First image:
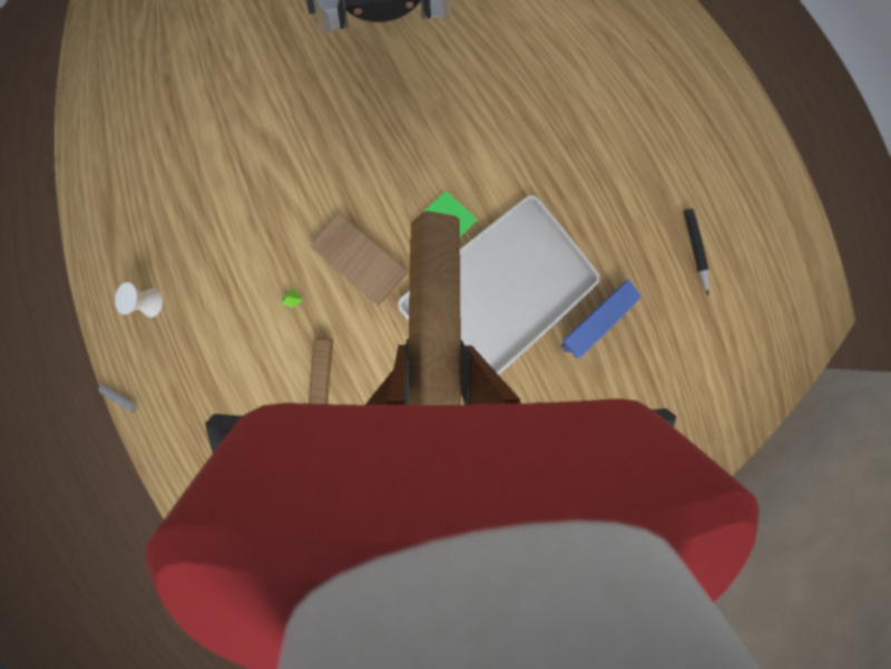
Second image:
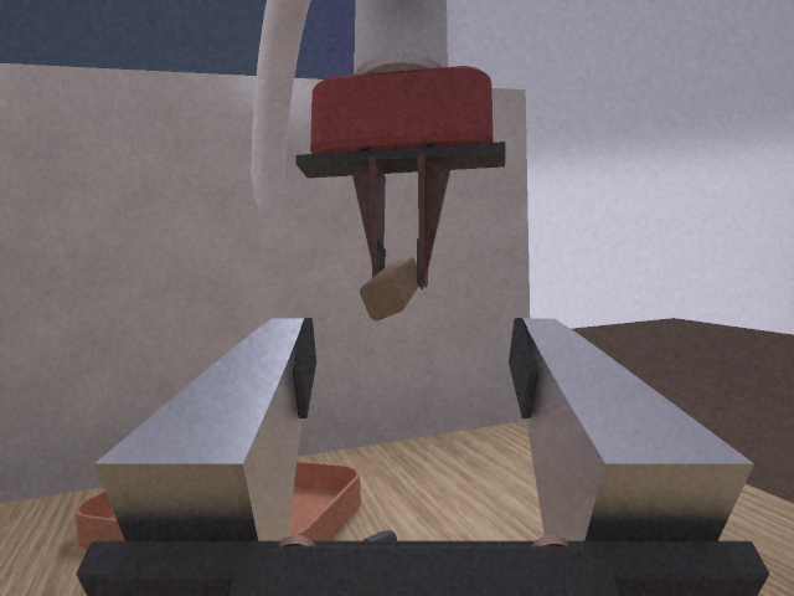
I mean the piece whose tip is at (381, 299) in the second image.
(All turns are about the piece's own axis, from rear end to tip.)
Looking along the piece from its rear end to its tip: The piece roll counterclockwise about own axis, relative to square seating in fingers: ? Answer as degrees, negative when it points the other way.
-20

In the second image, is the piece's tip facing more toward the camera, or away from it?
Toward
